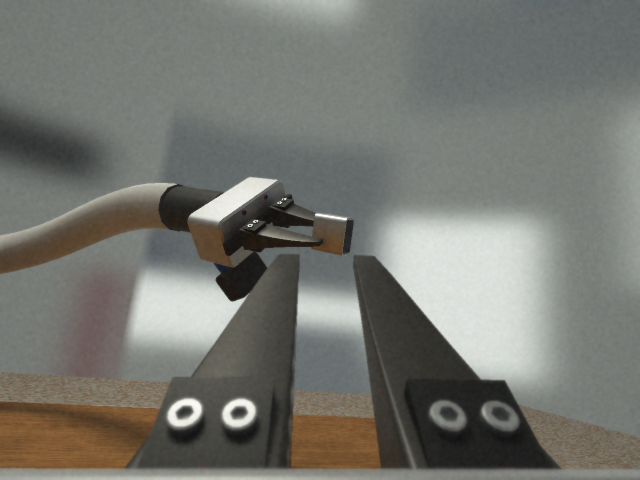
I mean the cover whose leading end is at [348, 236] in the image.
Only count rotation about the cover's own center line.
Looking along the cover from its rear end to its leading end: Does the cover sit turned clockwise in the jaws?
No
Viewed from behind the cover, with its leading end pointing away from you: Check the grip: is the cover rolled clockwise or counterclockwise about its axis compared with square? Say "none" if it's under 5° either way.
Counterclockwise
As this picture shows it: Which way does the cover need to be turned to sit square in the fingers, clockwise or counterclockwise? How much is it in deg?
28° counterclockwise
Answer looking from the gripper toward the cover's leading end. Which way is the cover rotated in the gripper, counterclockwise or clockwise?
Counterclockwise
